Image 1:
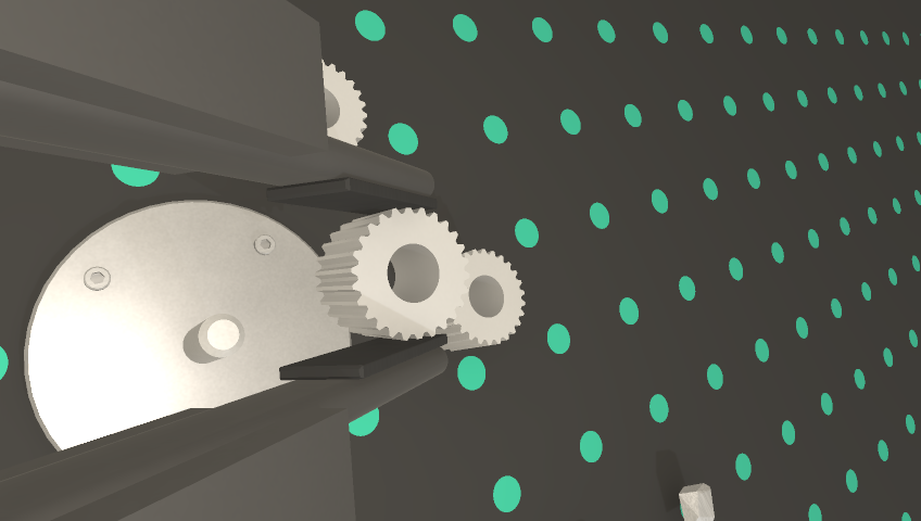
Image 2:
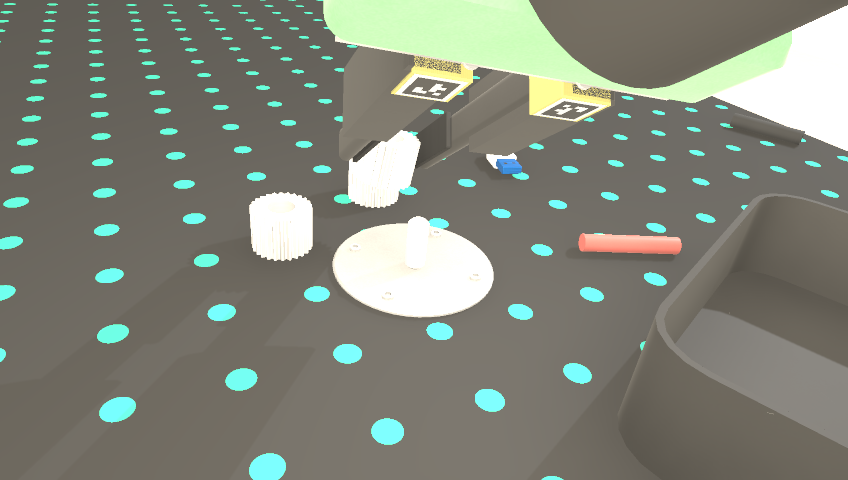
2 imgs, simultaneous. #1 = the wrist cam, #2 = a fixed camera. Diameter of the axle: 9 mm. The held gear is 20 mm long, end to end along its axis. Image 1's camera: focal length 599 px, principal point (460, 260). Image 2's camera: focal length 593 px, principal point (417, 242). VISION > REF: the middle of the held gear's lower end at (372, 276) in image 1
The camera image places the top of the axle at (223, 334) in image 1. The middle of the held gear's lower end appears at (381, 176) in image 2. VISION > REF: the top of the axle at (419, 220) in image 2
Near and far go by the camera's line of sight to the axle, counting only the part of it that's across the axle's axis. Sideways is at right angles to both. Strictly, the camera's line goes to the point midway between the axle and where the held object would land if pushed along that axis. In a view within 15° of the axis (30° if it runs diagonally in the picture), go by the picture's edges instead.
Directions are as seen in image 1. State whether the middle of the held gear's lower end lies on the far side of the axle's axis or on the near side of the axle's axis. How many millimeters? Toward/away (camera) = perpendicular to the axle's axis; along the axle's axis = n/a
far side, 33.1 mm
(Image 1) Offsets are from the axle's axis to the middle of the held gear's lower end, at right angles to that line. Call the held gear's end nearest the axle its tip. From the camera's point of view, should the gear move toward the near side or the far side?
Toward the near side.
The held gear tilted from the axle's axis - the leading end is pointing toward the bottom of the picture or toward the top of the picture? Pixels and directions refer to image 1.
up
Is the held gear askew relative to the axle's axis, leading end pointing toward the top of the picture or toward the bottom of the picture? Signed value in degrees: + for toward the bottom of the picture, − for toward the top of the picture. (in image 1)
-8.1
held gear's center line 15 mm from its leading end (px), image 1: (403, 274)
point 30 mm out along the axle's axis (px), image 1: (262, 315)
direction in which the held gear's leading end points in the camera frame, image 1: [-0.55, 0.05, 0.83]
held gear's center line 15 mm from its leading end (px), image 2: (388, 146)
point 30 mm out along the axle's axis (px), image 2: (426, 153)
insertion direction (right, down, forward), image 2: [-0.09, 0.85, 0.52]
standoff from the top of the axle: 5.0 mm
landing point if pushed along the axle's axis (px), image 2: (381, 186)
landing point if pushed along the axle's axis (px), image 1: (363, 280)
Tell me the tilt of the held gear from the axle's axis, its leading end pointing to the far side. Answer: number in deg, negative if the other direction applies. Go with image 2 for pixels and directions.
-2.3
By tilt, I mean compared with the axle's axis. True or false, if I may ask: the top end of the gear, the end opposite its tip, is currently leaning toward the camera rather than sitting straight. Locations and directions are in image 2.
False
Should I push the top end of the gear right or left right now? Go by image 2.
Left
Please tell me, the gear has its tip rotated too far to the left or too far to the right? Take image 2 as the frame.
Too far to the left.
